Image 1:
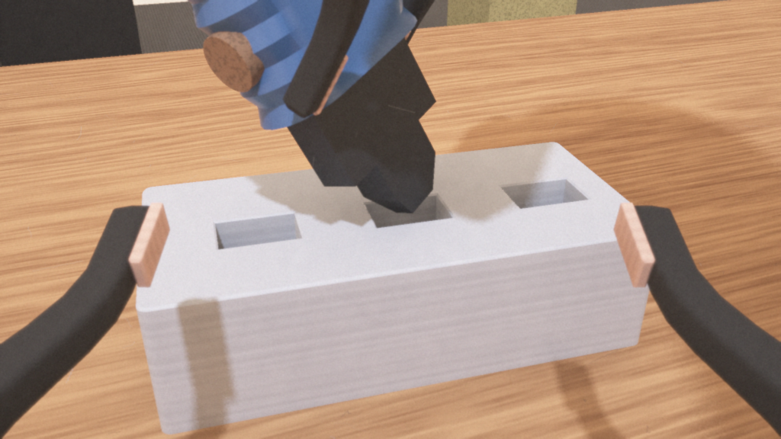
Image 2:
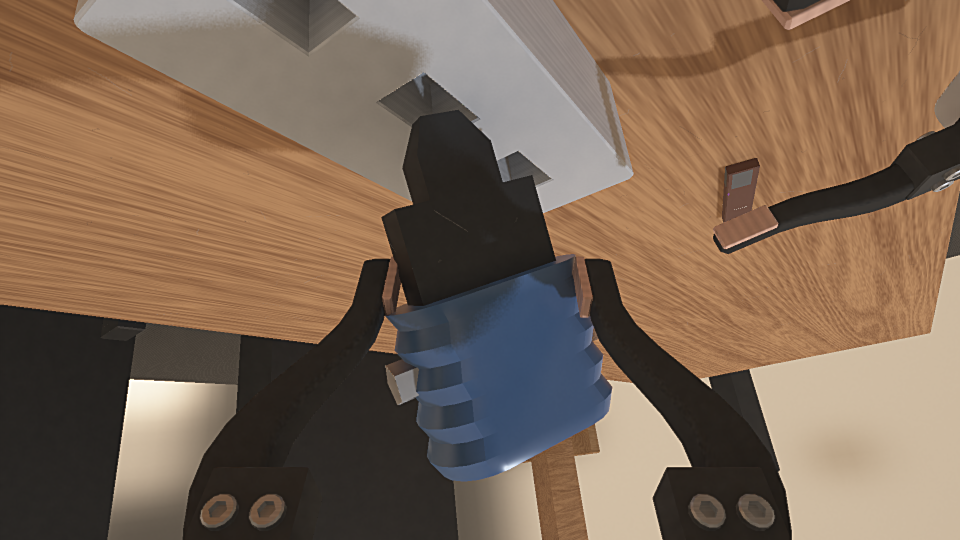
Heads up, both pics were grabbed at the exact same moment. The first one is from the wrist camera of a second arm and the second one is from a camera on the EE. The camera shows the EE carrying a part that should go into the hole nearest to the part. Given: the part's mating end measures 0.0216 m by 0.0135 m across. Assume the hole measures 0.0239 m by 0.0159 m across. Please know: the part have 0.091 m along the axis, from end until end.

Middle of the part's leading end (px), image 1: (414, 201)
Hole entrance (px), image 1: (408, 209)
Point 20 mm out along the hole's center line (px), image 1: (409, 150)
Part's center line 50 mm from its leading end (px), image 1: (335, 59)
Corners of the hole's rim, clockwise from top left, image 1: (364, 203), (436, 193), (453, 217), (377, 227)
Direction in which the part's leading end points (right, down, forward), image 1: [0.45, 0.76, 0.46]
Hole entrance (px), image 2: (430, 111)
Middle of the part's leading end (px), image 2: (435, 117)
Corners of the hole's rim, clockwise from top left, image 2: (378, 102), (423, 74), (478, 119), (435, 142)
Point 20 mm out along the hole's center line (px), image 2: (436, 172)
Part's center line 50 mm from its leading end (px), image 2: (486, 293)
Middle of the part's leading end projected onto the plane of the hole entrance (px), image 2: (434, 105)
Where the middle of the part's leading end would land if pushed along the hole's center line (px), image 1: (414, 212)
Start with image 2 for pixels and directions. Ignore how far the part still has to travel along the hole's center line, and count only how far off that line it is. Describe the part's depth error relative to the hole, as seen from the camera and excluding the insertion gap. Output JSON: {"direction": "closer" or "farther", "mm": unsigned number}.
{"direction": "closer", "mm": 2.4}
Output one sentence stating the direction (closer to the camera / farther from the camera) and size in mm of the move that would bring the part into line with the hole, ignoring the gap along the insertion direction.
Move it 2.4 mm farther from the camera.
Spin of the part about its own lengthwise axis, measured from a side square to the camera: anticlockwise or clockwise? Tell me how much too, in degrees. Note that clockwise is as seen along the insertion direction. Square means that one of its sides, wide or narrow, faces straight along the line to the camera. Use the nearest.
Clockwise, 24°
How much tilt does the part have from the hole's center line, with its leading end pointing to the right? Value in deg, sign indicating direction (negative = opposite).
-11
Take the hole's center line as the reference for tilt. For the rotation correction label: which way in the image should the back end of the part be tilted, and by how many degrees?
Left, 11°
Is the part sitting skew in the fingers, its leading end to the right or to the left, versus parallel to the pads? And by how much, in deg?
Left, 16°
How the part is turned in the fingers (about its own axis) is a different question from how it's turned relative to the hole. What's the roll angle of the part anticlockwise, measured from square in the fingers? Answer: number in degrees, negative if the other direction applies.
-26
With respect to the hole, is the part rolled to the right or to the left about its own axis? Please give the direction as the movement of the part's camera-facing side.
Left
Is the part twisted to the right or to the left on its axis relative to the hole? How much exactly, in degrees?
Left, 35°
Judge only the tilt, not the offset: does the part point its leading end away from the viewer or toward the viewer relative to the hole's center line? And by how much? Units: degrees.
Toward, 25°
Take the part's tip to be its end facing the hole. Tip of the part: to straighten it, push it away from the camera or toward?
Away
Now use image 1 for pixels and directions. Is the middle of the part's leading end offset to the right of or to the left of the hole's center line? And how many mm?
Right, 1.9 mm
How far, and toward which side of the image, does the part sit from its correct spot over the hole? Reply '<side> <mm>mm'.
right 1.9mm
